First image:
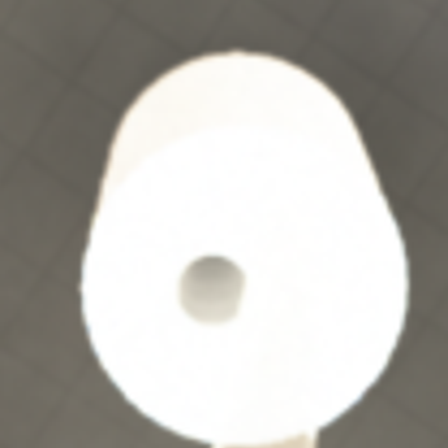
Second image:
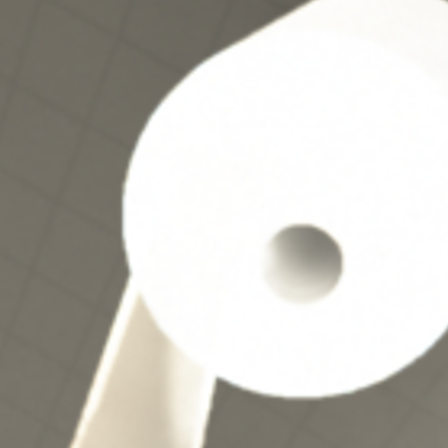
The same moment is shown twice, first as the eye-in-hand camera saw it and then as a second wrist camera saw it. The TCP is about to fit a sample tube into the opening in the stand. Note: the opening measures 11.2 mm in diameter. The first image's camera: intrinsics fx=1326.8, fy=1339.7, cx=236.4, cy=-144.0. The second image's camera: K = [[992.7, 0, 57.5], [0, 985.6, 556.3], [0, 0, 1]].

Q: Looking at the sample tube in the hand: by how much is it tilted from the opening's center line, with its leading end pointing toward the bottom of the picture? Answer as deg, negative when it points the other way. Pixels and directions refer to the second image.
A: -6
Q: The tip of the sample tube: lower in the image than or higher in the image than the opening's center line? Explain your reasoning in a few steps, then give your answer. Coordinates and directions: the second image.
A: Leading end at (204, 197), opening at (299, 267)
Gap along the axis ≈ 4.9 mm
Pushed straight in, it lands at (215, 186)
Its miss has a component of 69.1 px toward the top of the picture
Scale that way ≈ 7.82 px/mm
Offset = 69.1 / 7.82 = 8.8 mm
So: higher
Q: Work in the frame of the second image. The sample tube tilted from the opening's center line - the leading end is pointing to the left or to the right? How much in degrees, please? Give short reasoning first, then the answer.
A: Leading end at (204, 197)
50 mm back along its center line: (145, 417)
If it were straight, that would be at (33, 351)
The difference has a component of 109.7 px to the right
At about 10.8 px/mm, that's 109.7 / 10.8 = 10.2 mm
Its back end leans asin(10.2 / 50) = 12° that way, so its leading end points to the left
So: 12° left
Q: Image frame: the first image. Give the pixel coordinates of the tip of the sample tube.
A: (294, 236)
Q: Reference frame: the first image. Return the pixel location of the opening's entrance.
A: (212, 292)
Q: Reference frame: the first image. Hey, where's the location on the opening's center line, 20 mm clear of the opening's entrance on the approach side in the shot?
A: (213, 354)
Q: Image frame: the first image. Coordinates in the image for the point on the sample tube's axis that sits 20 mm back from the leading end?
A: (282, 319)
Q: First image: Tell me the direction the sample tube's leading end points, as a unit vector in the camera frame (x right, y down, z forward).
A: [0.12, -0.24, 0.96]
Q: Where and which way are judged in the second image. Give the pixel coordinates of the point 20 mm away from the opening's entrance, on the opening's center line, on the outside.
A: (260, 323)
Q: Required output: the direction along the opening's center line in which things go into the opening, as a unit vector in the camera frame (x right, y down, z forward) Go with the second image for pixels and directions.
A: [0.41, -0.54, 0.74]
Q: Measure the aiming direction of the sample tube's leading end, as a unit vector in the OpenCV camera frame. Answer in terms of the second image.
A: [0.21, -0.65, 0.73]
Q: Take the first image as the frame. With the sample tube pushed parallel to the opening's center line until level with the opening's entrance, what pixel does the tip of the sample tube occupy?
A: (292, 224)
